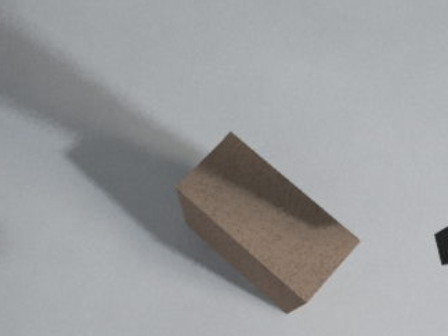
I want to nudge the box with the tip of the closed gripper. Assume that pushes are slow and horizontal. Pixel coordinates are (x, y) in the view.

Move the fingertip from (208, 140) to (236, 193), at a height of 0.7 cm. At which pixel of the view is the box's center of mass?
(261, 231)

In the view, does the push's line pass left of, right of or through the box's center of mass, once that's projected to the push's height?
Through it

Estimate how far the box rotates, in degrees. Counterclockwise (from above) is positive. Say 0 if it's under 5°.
0
